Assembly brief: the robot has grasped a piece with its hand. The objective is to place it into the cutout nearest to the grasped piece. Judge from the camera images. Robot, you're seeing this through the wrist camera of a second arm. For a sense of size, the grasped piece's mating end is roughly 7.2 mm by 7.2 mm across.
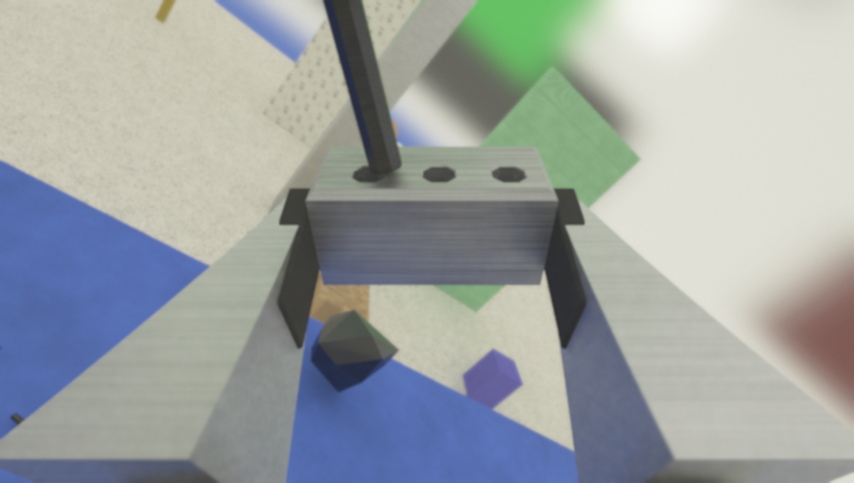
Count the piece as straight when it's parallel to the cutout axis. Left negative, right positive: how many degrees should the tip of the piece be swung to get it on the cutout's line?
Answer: -10°
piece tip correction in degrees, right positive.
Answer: -10
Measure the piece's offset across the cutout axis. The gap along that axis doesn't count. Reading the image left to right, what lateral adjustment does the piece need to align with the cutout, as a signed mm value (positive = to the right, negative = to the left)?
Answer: -4.1 mm
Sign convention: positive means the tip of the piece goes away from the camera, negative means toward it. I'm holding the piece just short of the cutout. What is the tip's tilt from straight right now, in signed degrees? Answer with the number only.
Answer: -15
